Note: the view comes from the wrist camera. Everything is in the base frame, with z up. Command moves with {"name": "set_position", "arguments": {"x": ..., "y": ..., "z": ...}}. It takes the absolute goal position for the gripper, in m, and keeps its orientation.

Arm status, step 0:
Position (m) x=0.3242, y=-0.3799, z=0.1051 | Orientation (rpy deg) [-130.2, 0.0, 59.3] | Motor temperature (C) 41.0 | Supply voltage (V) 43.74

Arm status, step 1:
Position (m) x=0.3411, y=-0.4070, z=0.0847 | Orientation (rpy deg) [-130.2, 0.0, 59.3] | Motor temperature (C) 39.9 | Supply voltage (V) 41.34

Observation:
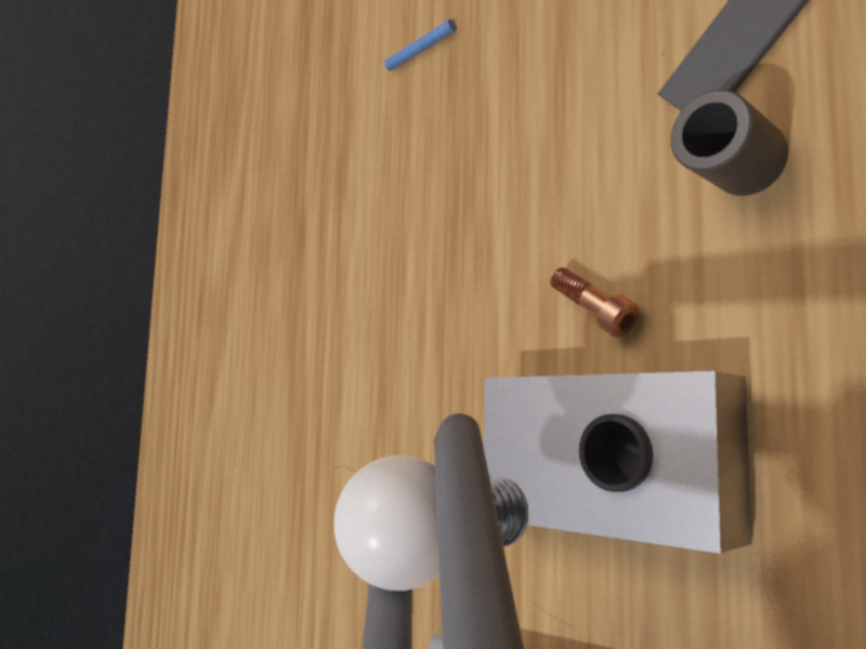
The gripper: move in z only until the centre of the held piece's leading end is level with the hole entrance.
{"name": "set_position", "arguments": {"x": 0.3411, "y": -0.4070, "z": 0.0485}}

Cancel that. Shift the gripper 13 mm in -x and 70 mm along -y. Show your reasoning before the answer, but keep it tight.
Now at x=0.3411, y=-0.4070, z=0.0847
Move by x=-0.0130, y=-0.0700, z=0.0000
x: 0.3411 - 0.0130 = 0.3281
y: -0.4070 - 0.0700 = -0.4770
z: 0.0847 + 0.0000 = 0.0847
Final answer: {"name": "set_position", "arguments": {"x": 0.3281, "y": -0.4770, "z": 0.0847}}

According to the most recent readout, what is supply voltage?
41.34 V
